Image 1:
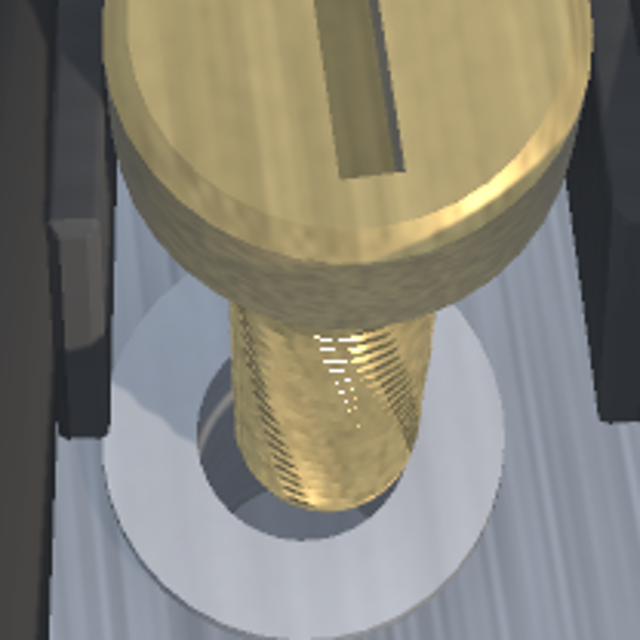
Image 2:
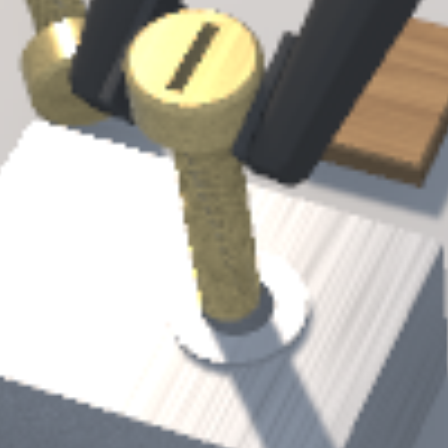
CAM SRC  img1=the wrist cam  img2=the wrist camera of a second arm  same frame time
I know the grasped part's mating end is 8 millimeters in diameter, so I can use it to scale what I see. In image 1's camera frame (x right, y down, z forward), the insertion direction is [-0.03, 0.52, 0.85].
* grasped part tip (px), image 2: [229, 296]
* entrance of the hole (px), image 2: [237, 305]
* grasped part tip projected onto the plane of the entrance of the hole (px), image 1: [326, 430]
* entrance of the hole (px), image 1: [303, 432]
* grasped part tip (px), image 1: [326, 421]
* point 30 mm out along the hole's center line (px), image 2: [213, 150]
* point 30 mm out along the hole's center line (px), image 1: [314, 190]
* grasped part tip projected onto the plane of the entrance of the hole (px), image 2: [230, 302]
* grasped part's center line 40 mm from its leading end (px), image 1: [345, 66]
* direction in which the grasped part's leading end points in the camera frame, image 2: [-0.02, 0.57, 0.82]
